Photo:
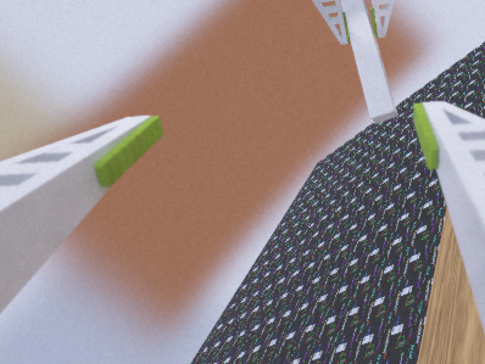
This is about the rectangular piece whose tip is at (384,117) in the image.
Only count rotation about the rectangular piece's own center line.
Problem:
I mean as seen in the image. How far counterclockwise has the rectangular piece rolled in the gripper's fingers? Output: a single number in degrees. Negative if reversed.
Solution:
15.3
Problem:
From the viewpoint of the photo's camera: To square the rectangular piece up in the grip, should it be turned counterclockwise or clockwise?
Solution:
clockwise
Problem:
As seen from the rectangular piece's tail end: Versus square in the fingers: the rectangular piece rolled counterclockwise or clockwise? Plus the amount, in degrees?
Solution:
clockwise, 15.3°
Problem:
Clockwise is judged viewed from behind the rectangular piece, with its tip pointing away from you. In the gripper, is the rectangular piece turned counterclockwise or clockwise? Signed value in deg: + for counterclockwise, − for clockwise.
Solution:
-15.3
